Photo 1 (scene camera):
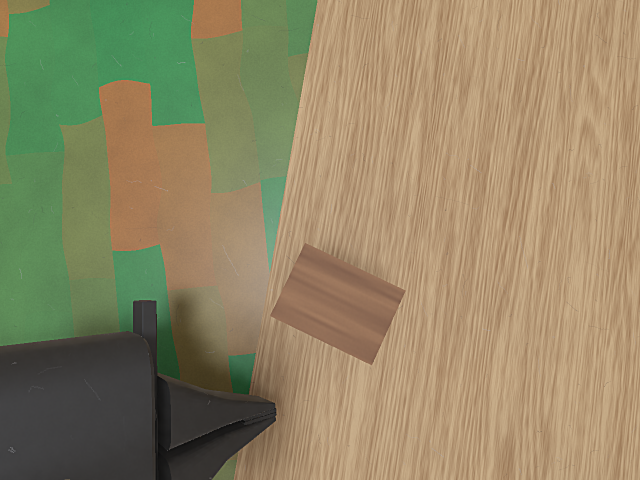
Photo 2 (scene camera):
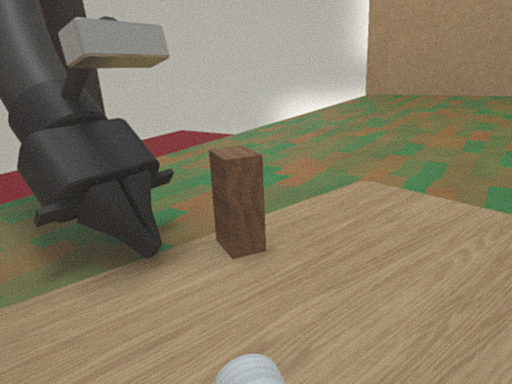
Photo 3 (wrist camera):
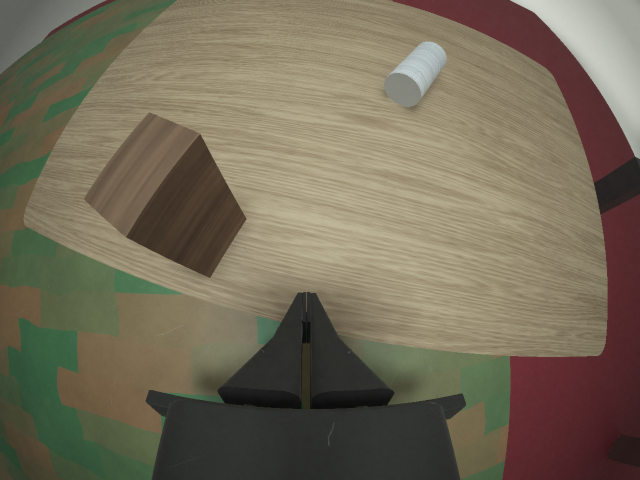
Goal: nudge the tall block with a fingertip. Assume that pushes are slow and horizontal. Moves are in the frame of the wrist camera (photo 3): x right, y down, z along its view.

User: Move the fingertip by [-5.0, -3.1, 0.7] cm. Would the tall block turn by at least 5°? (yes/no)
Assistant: no

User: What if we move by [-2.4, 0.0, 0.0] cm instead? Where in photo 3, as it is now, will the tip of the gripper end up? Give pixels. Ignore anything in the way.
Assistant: [260, 302]

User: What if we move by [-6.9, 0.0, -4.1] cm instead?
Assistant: [138, 316]
